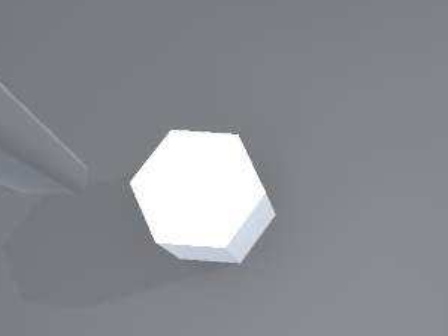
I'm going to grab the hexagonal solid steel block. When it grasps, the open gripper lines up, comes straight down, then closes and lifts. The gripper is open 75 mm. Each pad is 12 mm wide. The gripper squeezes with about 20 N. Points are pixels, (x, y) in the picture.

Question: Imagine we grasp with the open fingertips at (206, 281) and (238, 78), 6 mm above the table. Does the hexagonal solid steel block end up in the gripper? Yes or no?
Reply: Yes
